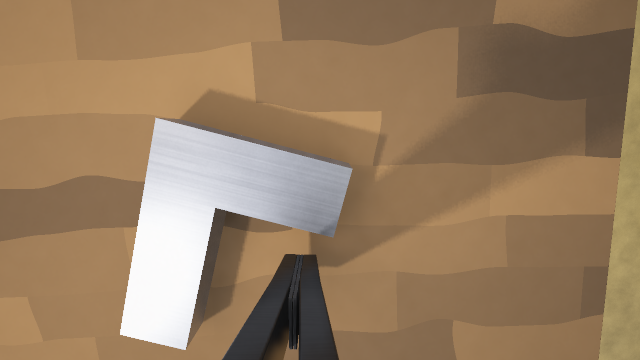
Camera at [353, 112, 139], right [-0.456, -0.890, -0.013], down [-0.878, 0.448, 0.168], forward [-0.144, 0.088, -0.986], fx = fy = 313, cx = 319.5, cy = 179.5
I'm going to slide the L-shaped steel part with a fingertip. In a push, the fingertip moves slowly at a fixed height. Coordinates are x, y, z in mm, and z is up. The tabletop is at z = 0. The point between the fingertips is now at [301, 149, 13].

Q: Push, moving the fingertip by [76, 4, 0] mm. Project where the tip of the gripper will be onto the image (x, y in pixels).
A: [205, 120]

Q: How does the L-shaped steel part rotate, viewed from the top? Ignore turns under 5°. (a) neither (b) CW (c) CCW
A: c

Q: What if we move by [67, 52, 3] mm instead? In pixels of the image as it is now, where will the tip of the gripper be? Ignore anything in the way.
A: [110, 194]

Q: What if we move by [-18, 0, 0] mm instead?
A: [319, 307]

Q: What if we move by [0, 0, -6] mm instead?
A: [301, 267]
